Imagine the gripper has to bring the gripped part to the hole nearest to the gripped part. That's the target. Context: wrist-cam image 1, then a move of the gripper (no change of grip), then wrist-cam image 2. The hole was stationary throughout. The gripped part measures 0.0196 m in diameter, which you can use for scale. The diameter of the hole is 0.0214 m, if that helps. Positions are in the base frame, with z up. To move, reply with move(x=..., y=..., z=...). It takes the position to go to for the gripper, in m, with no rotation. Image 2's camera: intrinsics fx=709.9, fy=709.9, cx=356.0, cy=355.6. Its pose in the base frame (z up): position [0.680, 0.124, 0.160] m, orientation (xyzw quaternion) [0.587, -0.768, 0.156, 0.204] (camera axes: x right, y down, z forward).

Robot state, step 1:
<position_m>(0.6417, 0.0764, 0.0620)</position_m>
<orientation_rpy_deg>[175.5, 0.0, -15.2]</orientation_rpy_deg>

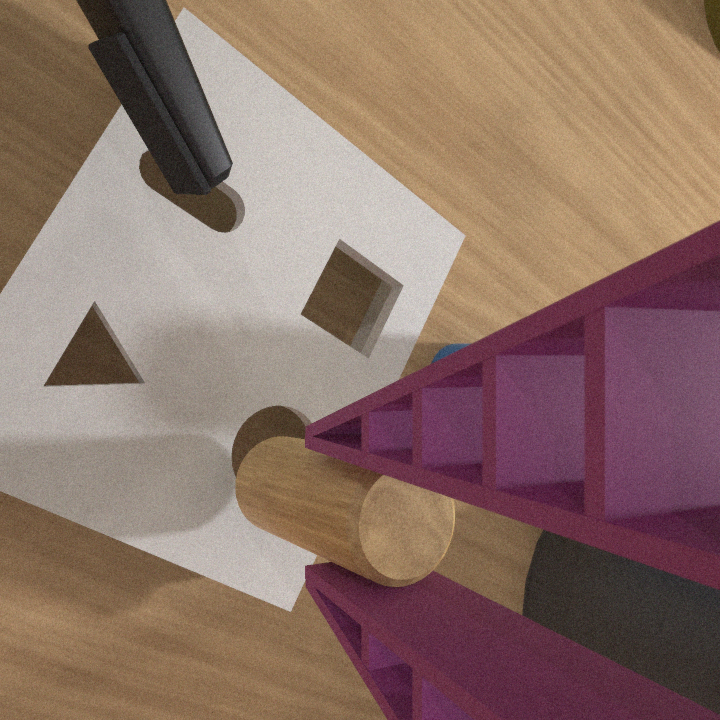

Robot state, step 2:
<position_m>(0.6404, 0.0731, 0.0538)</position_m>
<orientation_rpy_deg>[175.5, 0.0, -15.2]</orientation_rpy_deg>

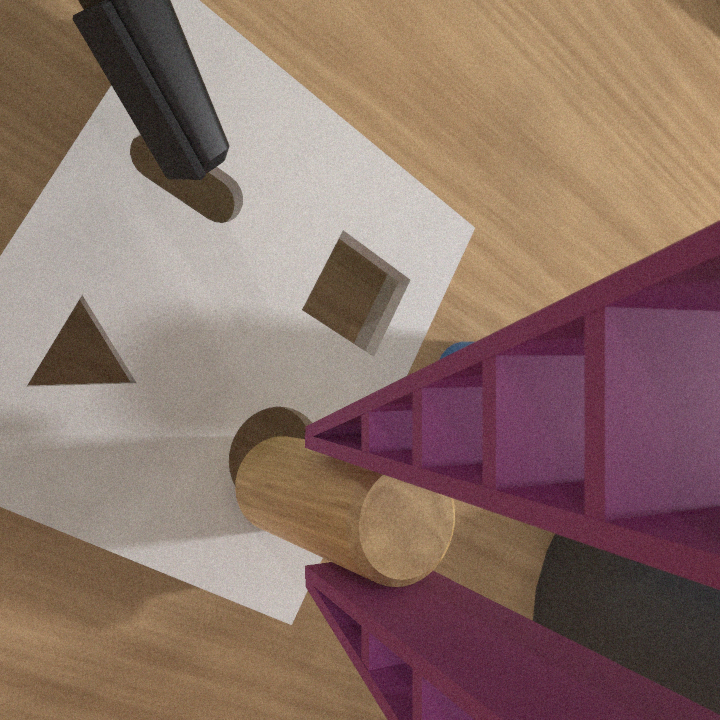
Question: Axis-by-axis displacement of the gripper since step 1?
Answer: (-0.0013, -0.0033, -0.0082)

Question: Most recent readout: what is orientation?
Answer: [175.5, 0.0, -15.2]
